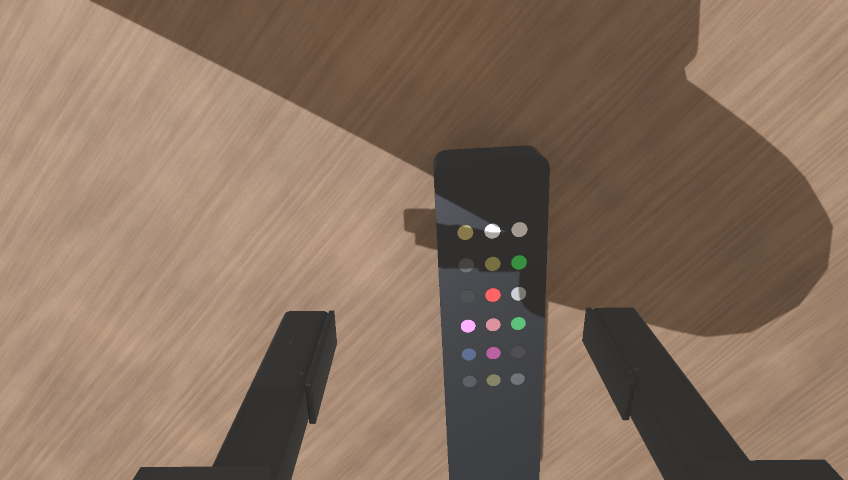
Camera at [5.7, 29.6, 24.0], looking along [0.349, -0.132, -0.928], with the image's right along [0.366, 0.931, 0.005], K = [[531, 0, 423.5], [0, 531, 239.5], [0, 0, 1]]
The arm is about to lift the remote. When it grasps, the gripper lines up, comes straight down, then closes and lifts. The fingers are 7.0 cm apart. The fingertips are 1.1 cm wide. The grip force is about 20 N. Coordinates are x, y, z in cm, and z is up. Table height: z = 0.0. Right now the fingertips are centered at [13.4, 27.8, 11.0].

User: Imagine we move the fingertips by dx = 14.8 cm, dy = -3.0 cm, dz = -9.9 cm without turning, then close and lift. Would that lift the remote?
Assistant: Yes
